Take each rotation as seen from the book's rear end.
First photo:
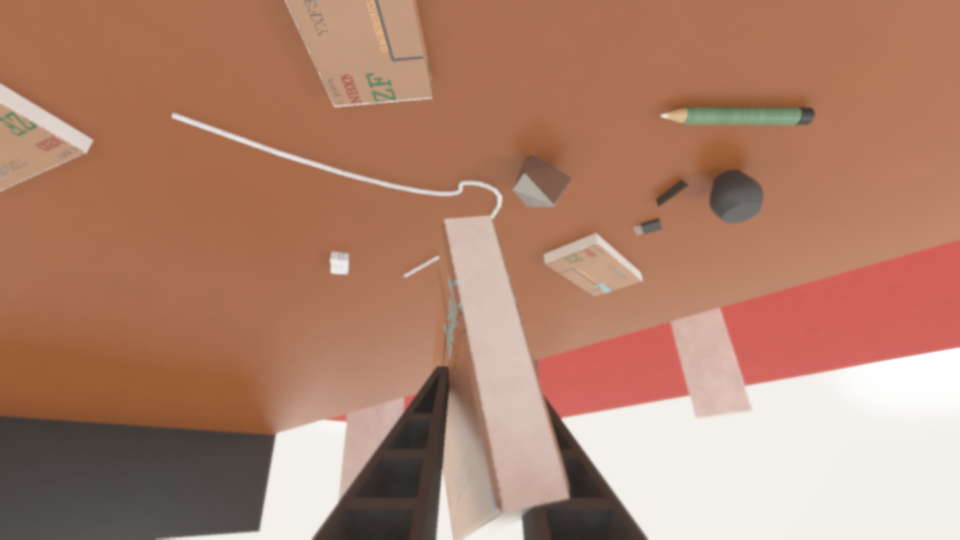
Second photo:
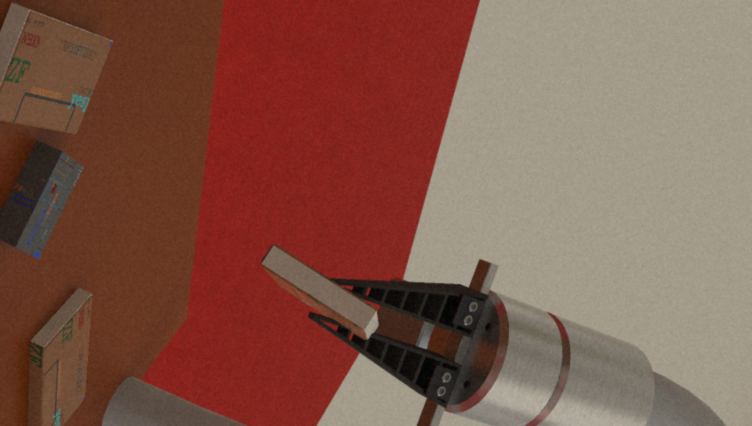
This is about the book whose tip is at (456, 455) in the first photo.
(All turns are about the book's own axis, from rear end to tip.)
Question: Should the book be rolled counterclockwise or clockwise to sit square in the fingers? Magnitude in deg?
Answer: Clockwise, 11 degrees
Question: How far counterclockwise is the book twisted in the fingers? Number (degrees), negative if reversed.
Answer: 11
